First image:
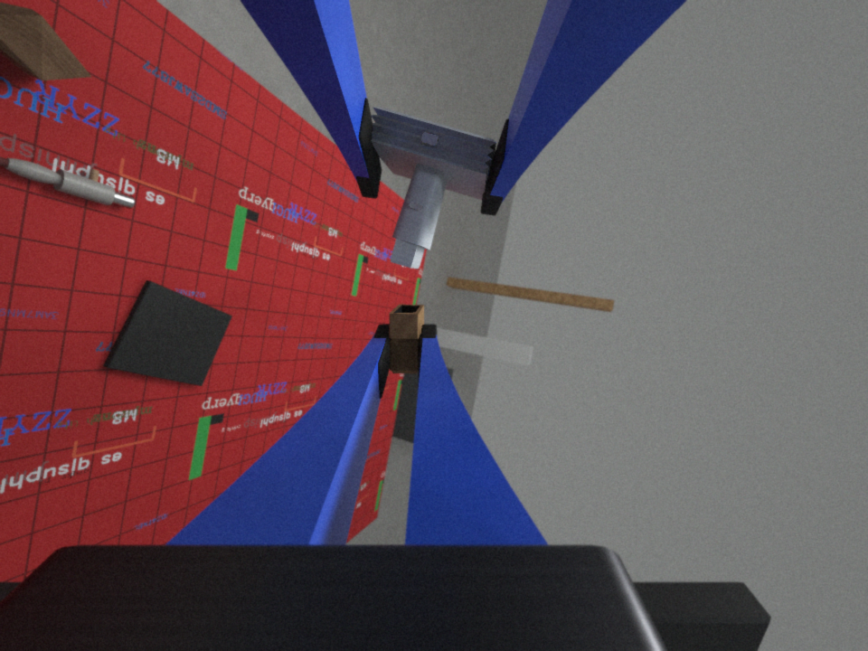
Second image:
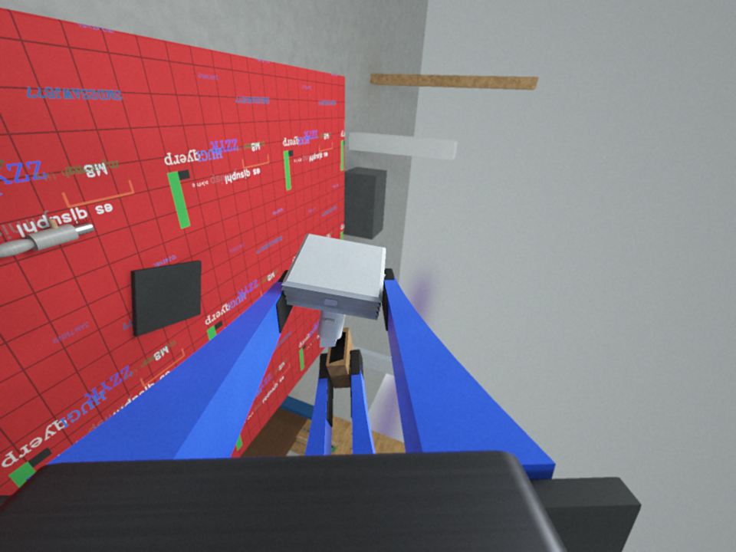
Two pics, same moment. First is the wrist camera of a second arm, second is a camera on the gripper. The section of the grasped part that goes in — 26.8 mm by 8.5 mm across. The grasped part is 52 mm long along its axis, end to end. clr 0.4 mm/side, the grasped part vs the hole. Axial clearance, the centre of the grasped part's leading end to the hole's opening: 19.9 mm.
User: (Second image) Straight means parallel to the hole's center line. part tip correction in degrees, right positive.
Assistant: 16

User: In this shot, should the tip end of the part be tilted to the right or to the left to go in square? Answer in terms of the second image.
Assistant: It should be tilted to the right.

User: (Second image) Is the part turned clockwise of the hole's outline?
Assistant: Yes.

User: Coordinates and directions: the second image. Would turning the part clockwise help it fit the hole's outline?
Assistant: No.

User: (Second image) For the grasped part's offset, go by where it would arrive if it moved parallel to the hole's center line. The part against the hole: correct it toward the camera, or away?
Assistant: away

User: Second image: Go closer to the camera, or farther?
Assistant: Farther.
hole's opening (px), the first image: (407, 308)
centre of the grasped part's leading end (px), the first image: (405, 265)
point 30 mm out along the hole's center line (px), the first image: (407, 242)
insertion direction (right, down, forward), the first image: [-0.01, 0.98, 0.18]
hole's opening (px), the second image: (338, 345)
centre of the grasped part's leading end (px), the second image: (330, 332)
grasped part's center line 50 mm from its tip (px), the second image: (339, 265)
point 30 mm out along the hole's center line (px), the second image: (328, 313)
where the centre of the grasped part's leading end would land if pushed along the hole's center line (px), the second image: (337, 353)
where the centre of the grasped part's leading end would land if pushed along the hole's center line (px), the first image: (406, 310)
